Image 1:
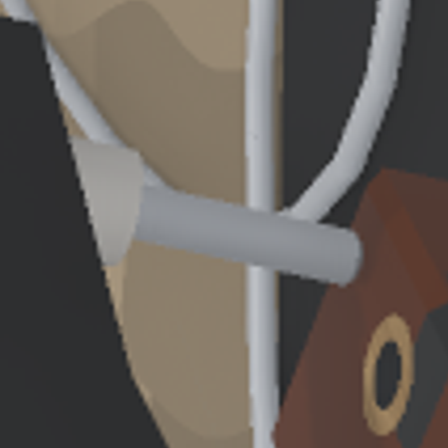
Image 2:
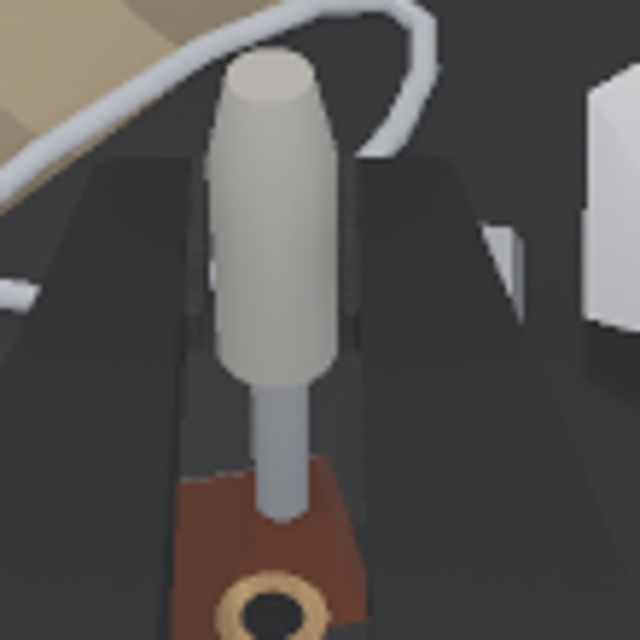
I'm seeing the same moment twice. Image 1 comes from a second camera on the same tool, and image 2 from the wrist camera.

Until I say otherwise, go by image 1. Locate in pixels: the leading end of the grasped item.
(355, 259)

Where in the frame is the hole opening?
(387, 374)

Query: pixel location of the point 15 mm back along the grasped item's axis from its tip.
(162, 216)

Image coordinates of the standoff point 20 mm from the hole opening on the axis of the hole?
(113, 320)

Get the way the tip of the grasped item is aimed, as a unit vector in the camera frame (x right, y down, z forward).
[0.96, 0.24, 0.15]

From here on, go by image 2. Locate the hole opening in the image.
(272, 616)

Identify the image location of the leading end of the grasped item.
(282, 504)

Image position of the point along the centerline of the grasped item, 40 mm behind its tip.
(270, 105)

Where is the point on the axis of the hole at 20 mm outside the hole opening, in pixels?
(262, 443)

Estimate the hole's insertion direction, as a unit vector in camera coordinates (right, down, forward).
[0.03, 0.84, 0.54]

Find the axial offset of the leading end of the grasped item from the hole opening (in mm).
0.9 mm

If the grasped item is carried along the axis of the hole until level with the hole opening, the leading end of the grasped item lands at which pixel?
(283, 511)

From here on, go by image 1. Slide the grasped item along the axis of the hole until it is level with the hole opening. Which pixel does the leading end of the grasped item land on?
(366, 261)

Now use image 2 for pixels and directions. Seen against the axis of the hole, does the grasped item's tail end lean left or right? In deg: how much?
0 degrees

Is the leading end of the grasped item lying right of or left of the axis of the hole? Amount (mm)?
right, 1.2 mm

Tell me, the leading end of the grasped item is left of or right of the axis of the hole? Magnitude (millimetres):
right, 1.2 mm

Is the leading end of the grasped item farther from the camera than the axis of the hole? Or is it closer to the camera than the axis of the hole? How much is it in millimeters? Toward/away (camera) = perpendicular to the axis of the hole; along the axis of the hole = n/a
farther, 10.0 mm

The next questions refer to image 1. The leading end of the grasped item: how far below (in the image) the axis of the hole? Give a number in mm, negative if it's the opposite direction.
-7.5
